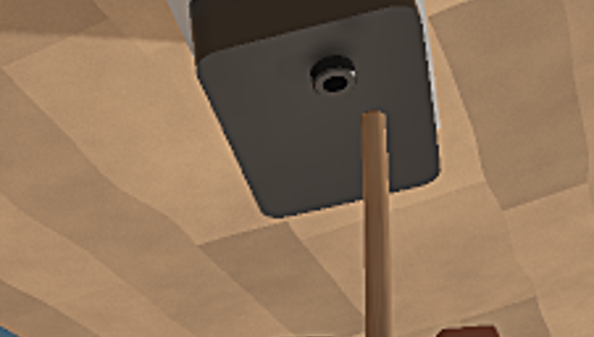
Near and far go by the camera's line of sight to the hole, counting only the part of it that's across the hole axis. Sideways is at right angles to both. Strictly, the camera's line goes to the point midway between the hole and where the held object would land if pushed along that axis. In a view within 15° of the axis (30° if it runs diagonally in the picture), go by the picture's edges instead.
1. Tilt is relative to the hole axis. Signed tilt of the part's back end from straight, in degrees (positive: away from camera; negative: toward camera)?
+6°
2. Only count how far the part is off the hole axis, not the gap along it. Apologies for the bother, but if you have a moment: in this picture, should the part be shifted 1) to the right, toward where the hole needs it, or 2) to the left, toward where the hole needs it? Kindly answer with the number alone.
2
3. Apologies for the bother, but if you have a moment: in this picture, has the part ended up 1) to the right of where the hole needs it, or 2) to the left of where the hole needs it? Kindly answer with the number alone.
1
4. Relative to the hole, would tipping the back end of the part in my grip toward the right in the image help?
Yes
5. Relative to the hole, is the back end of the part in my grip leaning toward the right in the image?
No
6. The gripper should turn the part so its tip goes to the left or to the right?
So the tip goes to the left.
